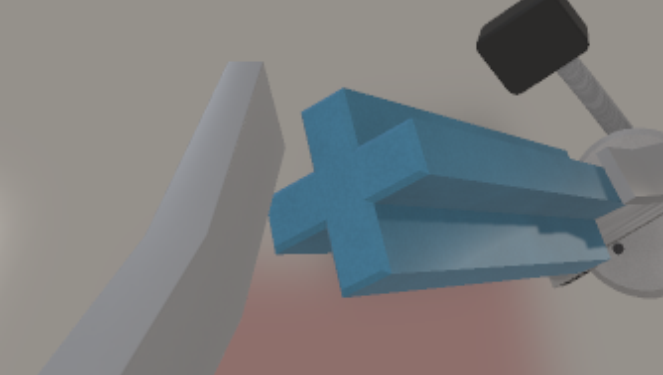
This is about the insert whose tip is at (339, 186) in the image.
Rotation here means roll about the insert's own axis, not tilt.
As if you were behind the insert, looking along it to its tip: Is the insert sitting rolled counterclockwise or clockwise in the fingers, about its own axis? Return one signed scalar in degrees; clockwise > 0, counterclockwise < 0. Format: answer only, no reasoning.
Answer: -5

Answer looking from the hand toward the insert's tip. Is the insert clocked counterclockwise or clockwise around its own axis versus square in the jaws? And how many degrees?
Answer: 5° counterclockwise

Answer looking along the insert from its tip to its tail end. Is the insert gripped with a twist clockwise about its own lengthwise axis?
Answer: yes

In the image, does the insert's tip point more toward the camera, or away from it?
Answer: toward
